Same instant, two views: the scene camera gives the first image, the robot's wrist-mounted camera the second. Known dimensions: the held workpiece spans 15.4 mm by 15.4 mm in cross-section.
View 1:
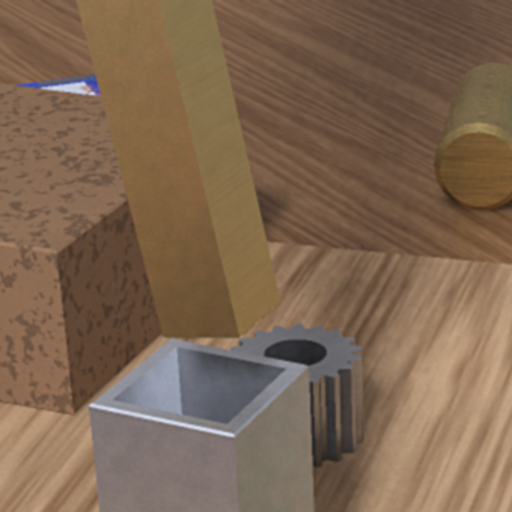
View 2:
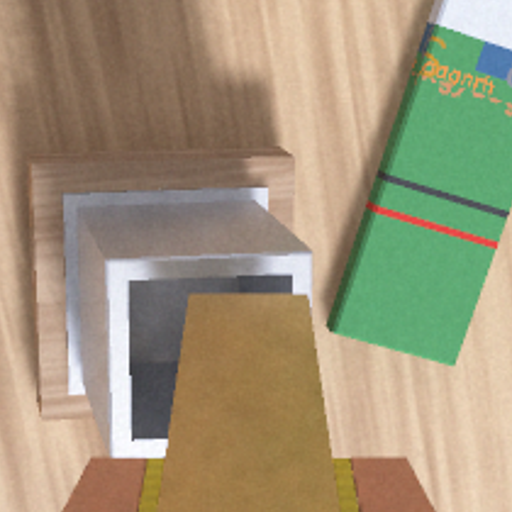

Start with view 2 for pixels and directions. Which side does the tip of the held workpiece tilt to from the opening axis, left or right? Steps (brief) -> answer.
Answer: Tip at (248, 350)
50 mm back along its center line: (248, 479)
If it were straight, that would be at (341, 475)
The difference has a component of 91.1 px left
At about 9.58 px/mm, that's 91.1 / 9.58 = 9.5 mm
Its back end leans asin(9.5 / 50) = 11° that way, so its tip points right
Answer: Right
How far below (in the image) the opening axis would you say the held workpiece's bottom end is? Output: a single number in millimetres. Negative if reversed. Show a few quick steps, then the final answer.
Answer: Tip at (248, 350), opening at (211, 357)
Gap along the axis ≈ 11.3 mm
Pushed straight in, it lands at (232, 329)
Its miss has a component of 26.8 px up in the image
Scale that way ≈ 7.07 px/mm
Offset = 26.8 / 7.07 = 3.8 mm
Answer: -3.8
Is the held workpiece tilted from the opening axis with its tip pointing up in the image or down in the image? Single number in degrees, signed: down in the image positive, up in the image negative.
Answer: 0
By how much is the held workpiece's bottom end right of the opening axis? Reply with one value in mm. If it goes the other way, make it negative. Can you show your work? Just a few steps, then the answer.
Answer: Tip at (248, 350), opening at (211, 357)
Gap along the axis ≈ 11.3 mm
Pushed straight in, it lands at (232, 329)
Its miss has a component of 21.8 px right
Scale that way ≈ 7.2 px/mm
Offset = 21.8 / 7.2 = 3.0 mm
Answer: 3.0
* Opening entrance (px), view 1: (201, 383)
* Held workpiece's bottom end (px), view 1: (222, 320)
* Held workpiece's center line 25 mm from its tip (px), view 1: (190, 185)
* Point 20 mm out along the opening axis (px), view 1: (194, 281)
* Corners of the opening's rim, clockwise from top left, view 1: (112, 399), (176, 346), (286, 368), (227, 424)
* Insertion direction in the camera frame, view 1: [-0.02, 0.87, 0.49]
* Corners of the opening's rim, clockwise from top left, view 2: (127, 280), (292, 273), (291, 431), (131, 440)
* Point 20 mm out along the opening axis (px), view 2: (238, 398)
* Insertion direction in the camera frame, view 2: [-0.19, -0.30, 0.94]
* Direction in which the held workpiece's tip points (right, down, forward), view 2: [0.00, -0.30, 0.95]
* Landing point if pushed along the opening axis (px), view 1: (226, 377)
